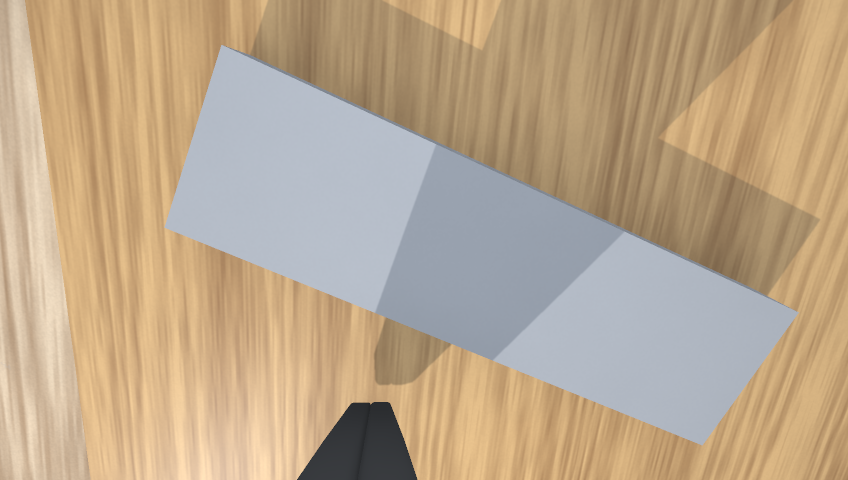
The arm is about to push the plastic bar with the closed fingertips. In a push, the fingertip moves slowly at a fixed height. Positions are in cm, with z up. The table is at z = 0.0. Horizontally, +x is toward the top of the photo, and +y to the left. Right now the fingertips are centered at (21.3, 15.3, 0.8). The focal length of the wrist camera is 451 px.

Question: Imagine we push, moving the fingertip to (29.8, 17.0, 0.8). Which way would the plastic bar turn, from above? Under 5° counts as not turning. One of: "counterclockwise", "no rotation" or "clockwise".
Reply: clockwise

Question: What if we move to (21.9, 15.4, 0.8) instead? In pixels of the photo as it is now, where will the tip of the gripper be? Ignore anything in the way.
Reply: (367, 396)

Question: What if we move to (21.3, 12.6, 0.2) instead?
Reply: (461, 401)
